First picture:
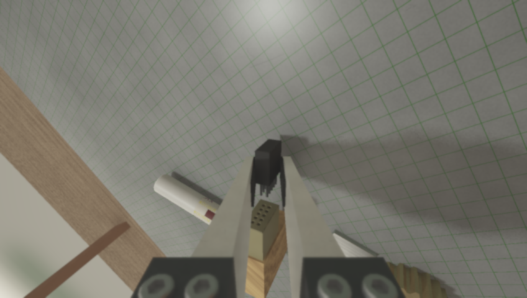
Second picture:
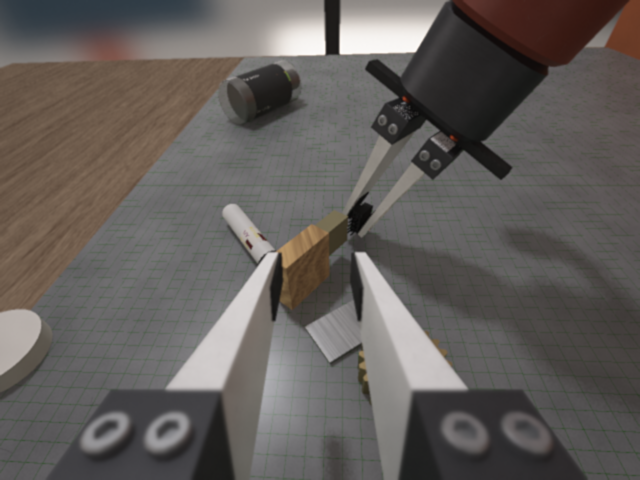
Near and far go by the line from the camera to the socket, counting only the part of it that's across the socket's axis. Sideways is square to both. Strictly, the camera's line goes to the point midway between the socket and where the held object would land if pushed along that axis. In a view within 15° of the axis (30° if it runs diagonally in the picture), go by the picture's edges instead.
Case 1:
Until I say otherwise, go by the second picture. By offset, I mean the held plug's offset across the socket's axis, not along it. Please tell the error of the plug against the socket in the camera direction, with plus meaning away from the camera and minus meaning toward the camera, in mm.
+7.3 mm
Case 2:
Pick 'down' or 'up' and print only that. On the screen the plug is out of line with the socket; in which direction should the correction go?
up
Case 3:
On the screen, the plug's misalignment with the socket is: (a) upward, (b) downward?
(b) downward
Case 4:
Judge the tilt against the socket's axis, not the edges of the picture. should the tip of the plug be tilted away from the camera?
yes
